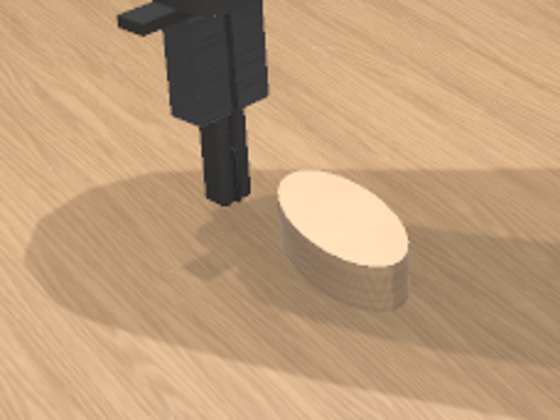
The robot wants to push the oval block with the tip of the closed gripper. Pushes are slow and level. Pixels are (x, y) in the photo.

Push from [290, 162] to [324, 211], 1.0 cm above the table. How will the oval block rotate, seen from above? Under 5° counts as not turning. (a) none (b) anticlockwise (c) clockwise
a
